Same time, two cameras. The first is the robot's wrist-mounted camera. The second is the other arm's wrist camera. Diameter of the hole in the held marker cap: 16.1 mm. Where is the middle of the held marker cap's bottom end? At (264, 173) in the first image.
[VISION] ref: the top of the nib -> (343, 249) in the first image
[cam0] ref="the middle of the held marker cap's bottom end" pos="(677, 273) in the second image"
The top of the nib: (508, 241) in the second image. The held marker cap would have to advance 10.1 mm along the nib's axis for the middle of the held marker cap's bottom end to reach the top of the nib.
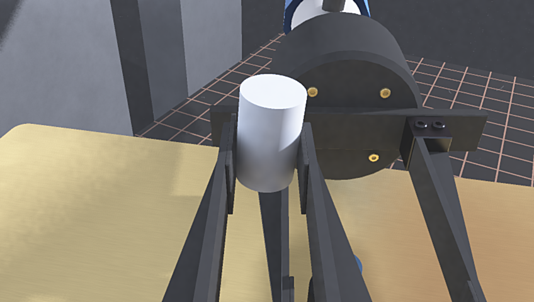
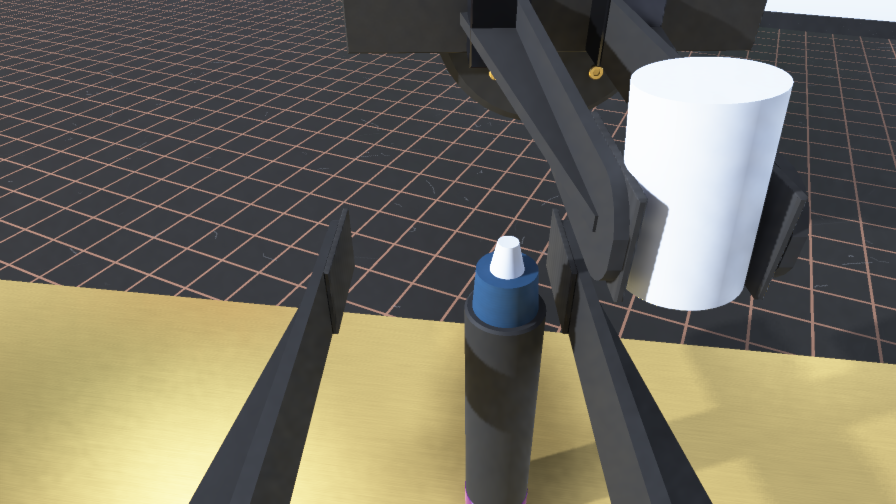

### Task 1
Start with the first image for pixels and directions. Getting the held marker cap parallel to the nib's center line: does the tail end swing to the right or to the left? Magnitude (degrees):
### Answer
4° left
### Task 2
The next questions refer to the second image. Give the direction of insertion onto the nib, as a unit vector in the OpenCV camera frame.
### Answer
[0.02, 0.80, 0.60]
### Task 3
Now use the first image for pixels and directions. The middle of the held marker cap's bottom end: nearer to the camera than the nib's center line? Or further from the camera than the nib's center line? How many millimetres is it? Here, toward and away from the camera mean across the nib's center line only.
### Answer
21.6 mm further
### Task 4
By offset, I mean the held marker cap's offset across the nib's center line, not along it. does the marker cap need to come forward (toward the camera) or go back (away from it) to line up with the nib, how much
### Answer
forward, 21.6 mm
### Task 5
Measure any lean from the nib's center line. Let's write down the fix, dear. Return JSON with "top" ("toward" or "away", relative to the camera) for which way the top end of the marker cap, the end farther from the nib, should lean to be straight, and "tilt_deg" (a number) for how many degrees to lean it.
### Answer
{"top": "away", "tilt_deg": 2}
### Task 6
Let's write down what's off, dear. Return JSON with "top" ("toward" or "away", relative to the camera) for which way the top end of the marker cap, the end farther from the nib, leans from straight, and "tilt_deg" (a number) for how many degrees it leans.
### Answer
{"top": "toward", "tilt_deg": 2}
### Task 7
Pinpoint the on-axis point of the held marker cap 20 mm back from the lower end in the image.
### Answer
(269, 124)
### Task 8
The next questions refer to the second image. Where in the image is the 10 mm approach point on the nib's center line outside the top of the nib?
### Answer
(510, 200)
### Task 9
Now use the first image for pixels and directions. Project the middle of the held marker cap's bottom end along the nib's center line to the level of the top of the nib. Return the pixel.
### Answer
(263, 195)
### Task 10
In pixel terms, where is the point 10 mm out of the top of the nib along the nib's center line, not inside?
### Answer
(347, 225)
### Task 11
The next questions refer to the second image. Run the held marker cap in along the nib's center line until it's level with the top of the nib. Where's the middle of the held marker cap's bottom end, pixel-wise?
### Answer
(664, 318)
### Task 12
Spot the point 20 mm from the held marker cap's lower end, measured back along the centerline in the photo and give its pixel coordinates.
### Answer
(695, 161)
